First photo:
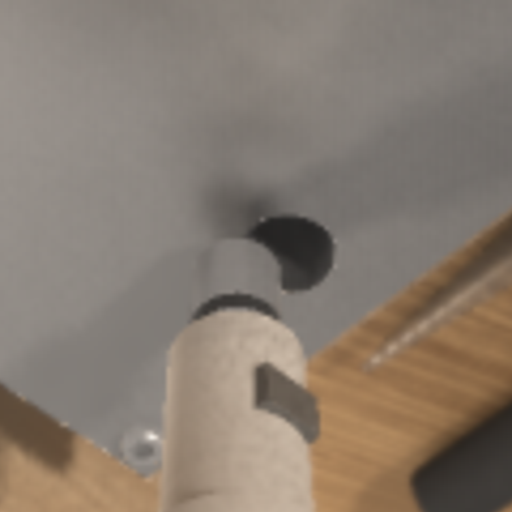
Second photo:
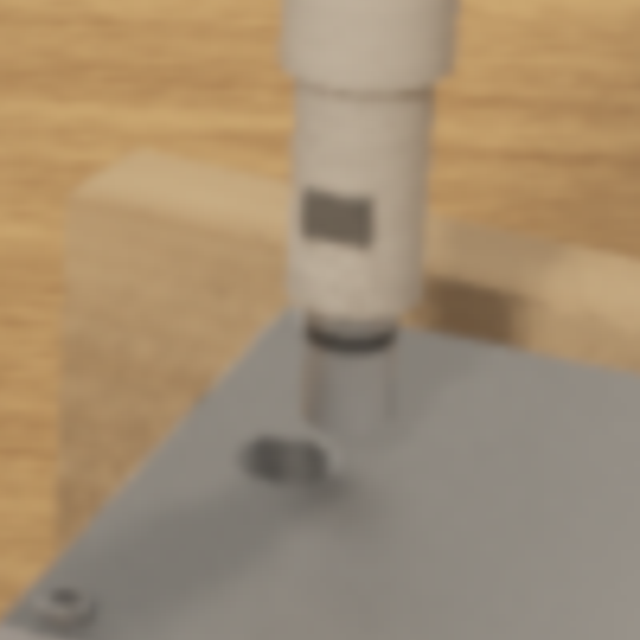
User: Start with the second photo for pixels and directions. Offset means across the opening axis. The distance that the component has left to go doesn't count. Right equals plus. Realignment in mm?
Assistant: -4.7 mm
